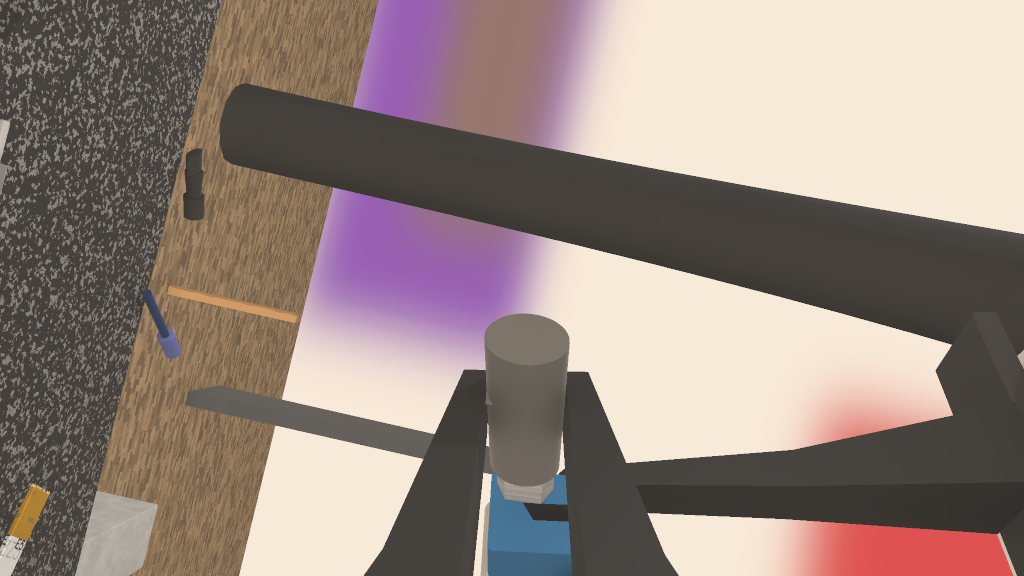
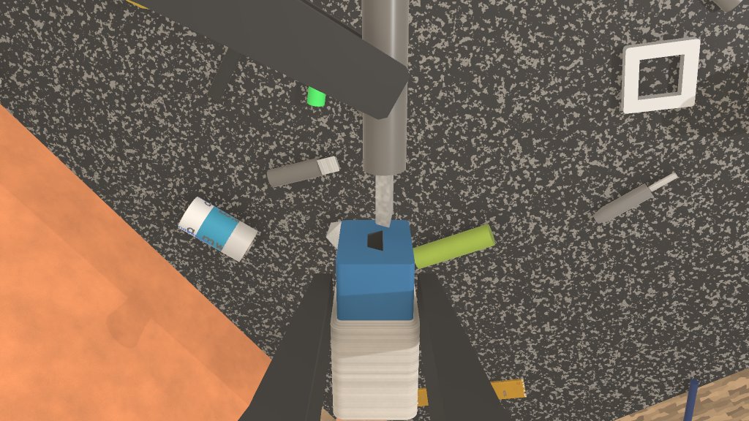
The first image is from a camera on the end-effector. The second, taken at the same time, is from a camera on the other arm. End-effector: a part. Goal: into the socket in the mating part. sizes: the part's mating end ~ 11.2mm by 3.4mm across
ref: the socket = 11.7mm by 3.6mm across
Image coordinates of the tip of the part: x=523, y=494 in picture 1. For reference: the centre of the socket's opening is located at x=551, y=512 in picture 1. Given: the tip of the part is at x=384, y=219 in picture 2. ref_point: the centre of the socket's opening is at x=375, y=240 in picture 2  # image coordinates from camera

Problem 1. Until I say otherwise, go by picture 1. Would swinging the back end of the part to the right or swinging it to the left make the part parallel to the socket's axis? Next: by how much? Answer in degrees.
1° right

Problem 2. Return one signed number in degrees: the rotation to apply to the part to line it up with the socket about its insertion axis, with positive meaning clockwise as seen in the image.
-6

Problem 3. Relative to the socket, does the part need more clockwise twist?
No.

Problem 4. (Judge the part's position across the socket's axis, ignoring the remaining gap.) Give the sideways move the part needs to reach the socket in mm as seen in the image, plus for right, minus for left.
+5.8 mm

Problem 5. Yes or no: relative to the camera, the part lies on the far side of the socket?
Yes

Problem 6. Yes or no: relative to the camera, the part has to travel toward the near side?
Yes
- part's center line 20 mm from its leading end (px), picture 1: x=524, y=441
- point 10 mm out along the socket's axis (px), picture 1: x=554, y=488
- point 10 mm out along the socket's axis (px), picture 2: x=375, y=199
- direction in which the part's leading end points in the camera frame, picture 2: [0.00, 0.94, 0.34]
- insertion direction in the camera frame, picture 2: [0.00, 0.93, 0.36]
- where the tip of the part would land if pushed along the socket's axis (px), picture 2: x=384, y=230
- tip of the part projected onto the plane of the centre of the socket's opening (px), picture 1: x=523, y=501
